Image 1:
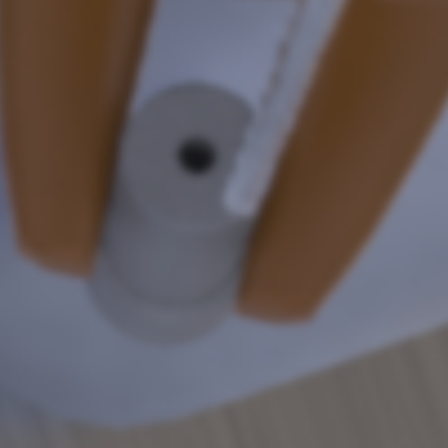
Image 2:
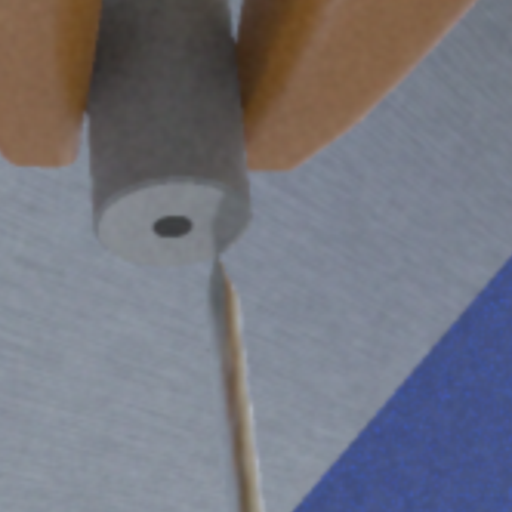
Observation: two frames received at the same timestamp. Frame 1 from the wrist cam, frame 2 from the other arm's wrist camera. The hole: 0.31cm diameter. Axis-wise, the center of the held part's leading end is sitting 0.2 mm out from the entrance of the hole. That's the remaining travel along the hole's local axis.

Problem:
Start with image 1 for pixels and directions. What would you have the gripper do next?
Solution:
Move the held part 4 mm left and 4 mm away from the camera. Then slide it straight in.

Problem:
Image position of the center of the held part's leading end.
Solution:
[235, 213]

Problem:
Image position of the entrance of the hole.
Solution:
[197, 155]

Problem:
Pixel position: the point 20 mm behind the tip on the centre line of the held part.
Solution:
[265, 138]

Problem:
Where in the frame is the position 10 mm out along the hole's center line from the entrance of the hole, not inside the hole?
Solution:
[207, 120]

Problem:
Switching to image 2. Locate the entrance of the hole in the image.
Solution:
[172, 226]

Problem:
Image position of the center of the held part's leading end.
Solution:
[217, 256]

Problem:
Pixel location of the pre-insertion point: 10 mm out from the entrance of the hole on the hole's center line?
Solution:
[181, 339]

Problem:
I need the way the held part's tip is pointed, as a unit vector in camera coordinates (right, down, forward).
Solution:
[-0.01, -0.84, 0.54]

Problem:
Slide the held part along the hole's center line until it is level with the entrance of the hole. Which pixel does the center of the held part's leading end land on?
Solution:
[217, 255]

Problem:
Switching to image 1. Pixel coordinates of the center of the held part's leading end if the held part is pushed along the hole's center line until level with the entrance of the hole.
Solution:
[235, 213]
